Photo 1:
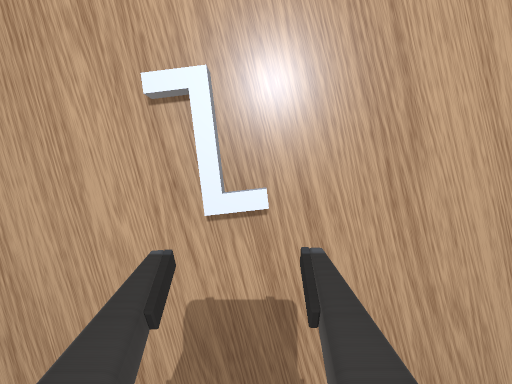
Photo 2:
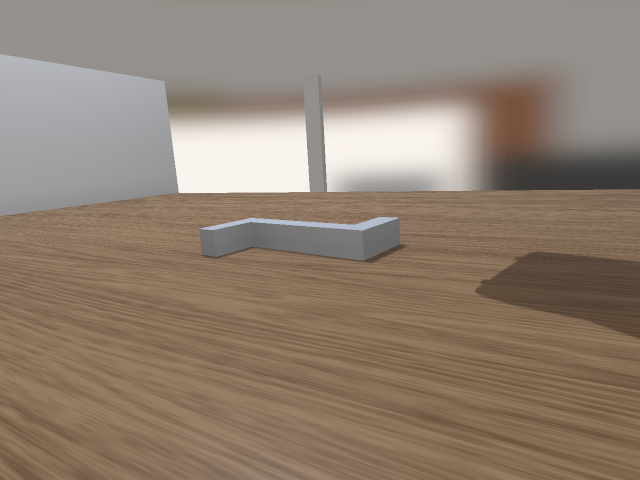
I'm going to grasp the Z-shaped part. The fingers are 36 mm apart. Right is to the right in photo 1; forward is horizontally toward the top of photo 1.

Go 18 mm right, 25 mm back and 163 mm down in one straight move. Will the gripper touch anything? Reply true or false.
false
